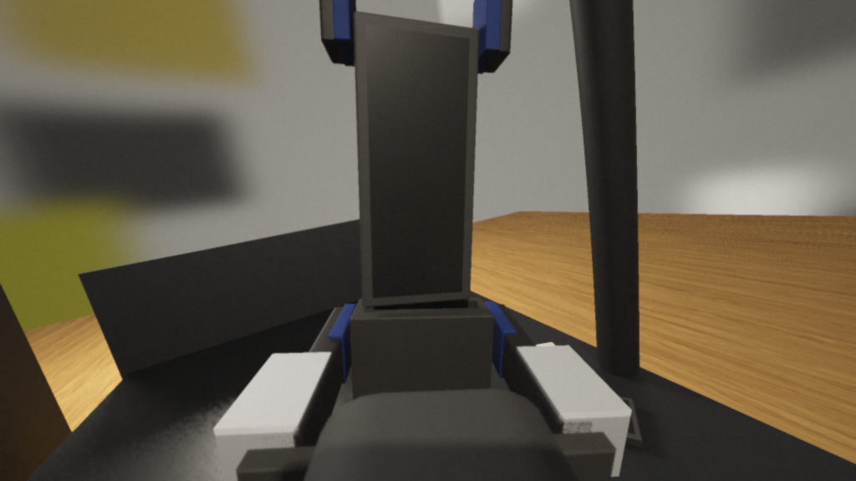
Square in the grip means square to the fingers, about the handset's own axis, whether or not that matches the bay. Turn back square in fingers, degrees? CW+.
+6°
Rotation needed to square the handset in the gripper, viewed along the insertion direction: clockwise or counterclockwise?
Clockwise
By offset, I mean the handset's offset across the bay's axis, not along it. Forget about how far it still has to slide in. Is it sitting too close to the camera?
Yes
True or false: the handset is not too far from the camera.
True
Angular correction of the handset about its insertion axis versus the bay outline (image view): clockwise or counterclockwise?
clockwise
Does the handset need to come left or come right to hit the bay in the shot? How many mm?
Right, 4.9 mm
